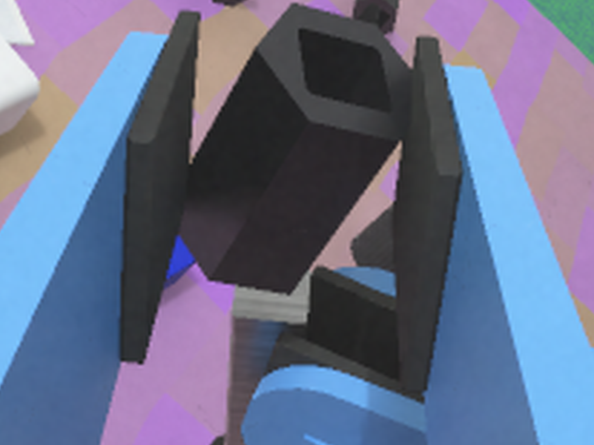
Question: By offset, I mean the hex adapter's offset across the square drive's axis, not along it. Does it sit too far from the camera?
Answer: No.
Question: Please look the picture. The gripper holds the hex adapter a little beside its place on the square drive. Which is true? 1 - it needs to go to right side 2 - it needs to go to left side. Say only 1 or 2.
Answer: 1
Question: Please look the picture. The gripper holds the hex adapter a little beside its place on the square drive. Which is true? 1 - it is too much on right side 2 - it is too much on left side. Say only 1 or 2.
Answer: 2
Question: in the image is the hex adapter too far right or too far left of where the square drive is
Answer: too far left
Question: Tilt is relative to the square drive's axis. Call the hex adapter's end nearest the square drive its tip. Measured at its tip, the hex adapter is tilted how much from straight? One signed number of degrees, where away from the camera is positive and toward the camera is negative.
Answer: +2.3°
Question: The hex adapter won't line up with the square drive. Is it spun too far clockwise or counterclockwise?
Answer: It's spun 11.0° too far counterclockwise.
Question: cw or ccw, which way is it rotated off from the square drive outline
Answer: ccw
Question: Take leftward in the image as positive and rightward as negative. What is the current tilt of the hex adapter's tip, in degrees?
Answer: 19.7°
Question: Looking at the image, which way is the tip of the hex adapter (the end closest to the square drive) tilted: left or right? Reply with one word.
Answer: left
